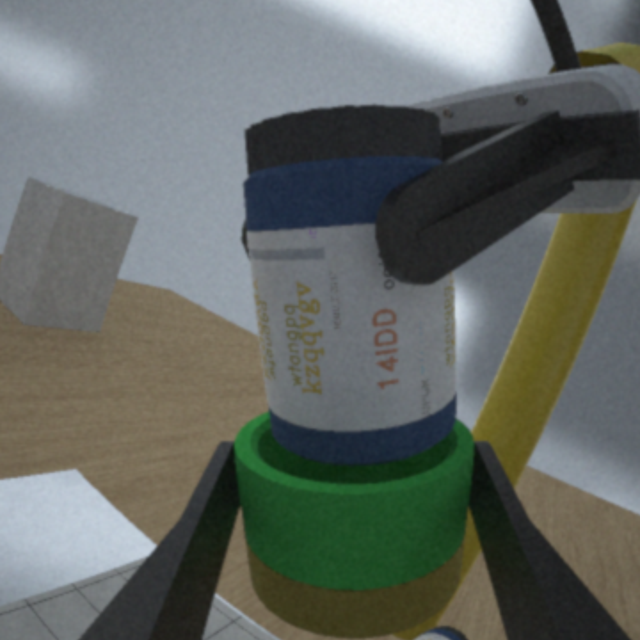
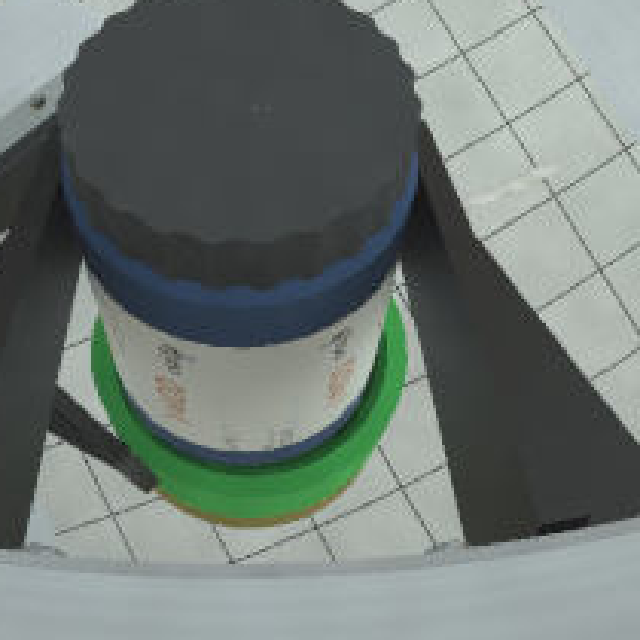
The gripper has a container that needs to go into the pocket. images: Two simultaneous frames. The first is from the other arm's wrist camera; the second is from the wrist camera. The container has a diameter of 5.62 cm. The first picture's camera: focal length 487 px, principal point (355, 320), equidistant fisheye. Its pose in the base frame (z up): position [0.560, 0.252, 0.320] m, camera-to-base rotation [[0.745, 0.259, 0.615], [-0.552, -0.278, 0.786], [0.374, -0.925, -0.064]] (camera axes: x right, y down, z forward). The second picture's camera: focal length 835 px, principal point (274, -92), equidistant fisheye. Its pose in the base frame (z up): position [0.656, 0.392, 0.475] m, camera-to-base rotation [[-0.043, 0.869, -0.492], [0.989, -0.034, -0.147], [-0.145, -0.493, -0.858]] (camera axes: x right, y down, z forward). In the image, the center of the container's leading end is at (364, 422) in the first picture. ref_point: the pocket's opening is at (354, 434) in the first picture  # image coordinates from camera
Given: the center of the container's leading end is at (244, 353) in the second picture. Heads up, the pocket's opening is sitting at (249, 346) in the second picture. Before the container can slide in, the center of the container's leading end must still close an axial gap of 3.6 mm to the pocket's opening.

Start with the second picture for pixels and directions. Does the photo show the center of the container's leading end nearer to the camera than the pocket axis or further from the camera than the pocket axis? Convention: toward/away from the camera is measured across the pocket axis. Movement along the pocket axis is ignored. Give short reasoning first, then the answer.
The second picture: leading end at (244, 353), pocket at (249, 346)
The first picture: leading end at (364, 422), pocket at (354, 434)
Let g be the gap along the axis, d the offset away from the second picture's camera, and s the offset to the right in the second picture
s ≈ -1.1 mm
In the second picture it looks -1.6 mm out along the axis: 0.35 g + 0.94 d + 0.01 s = -1.6
In the first picture it looks 3.7 mm out along the axis: 0.92 g - 0.25 d + 0.3 s = 3.7
Solving: g = 3.6 mm, d = -3.0 mm
=> Nearer
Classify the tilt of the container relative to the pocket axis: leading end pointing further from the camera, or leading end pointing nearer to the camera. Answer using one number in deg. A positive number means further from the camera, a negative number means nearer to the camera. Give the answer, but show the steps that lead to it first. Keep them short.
Leading end at (244, 353)
50 mm back along its center line: (241, 234)
If it were straight, that would be at (243, 256)
The difference has a component of 23.2 px further from the camera
At about 4.91 px/mm, that's 23.2 / 4.91 = 4.7 mm
Its back end leans asin(4.7 / 50) = 5° that way, so its leading end points nearer to the camera
=> -5
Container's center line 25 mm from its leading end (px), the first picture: (358, 344)
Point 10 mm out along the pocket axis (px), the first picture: (353, 404)
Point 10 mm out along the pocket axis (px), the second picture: (249, 331)
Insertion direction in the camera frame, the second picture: [-0.03, 0.77, 0.63]
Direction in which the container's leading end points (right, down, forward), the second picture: [-0.02, 0.83, 0.56]
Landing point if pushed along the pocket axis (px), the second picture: (244, 358)
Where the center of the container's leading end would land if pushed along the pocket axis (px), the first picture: (364, 433)
